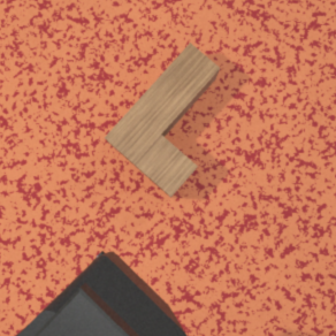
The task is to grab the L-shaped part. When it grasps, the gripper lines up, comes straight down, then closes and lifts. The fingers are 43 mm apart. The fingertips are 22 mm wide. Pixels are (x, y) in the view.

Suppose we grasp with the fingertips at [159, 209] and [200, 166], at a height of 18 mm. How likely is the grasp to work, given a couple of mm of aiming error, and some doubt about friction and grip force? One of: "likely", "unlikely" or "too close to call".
likely
